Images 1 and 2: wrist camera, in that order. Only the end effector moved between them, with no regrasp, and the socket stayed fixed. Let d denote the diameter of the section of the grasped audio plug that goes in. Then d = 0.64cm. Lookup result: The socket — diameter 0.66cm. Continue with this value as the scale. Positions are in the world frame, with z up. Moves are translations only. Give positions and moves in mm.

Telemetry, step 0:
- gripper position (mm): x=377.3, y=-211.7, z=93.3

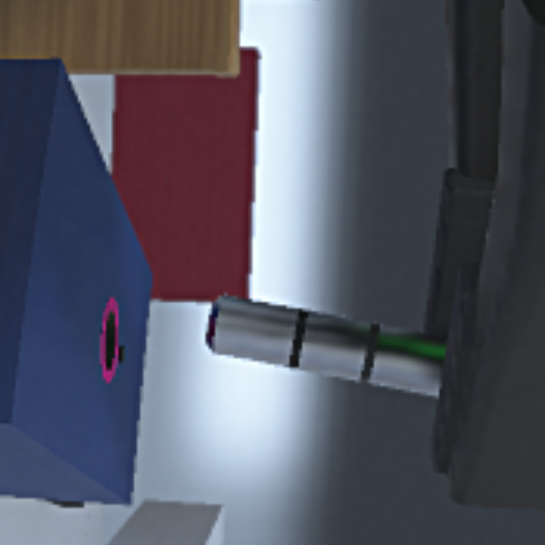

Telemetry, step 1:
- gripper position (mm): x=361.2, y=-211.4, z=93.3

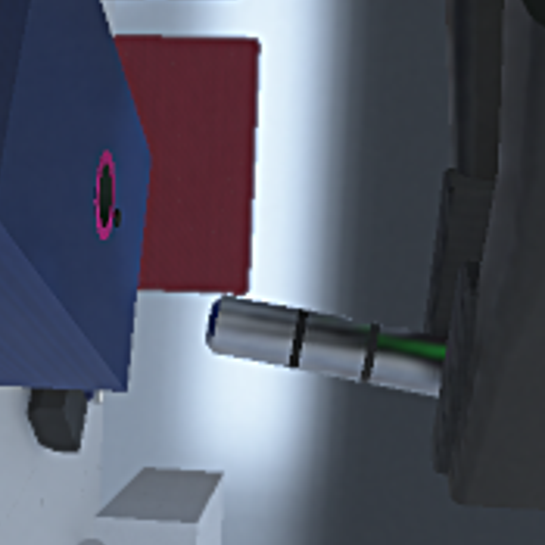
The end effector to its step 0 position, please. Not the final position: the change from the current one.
x=16.1, y=-0.3, z=0.0
